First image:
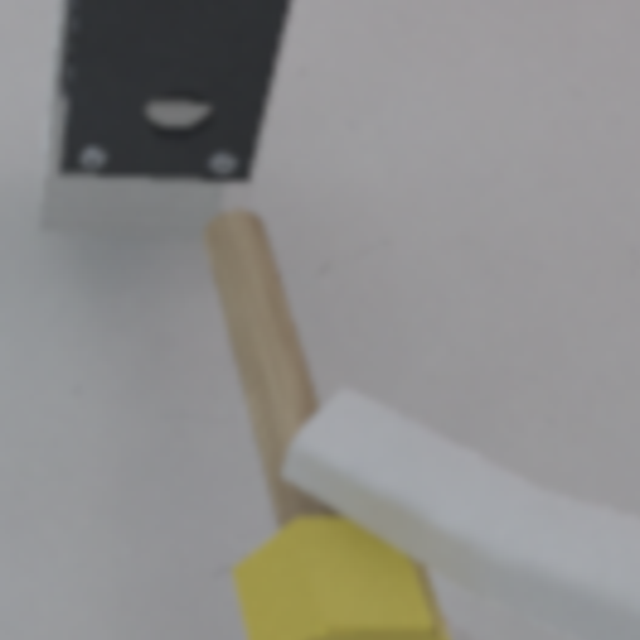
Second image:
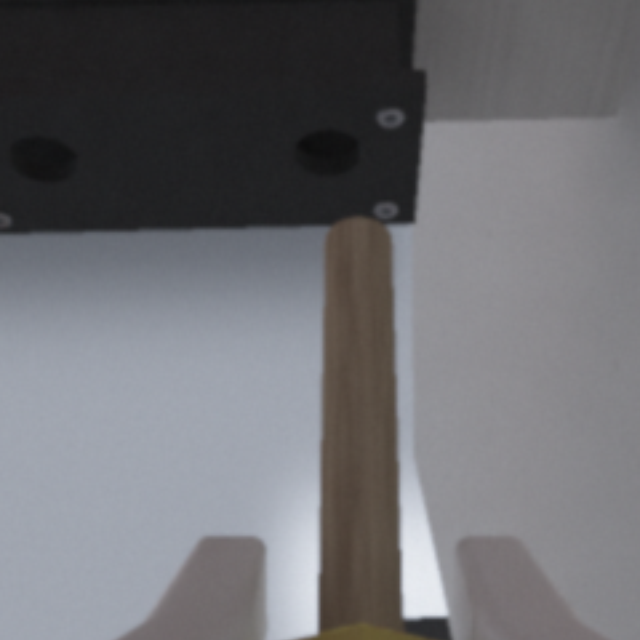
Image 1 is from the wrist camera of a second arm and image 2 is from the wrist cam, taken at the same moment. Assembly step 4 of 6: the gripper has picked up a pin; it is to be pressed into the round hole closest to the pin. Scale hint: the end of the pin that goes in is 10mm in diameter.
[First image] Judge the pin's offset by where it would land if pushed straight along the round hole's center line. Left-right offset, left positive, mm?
-7.1 mm
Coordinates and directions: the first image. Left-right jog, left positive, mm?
7.1 mm
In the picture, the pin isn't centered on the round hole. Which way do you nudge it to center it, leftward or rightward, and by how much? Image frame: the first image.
Leftward, 7.1 mm
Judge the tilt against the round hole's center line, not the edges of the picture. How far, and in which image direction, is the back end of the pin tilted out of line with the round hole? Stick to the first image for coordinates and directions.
6.4° to the right
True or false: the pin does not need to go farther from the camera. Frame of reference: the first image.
True
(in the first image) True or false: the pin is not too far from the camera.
False
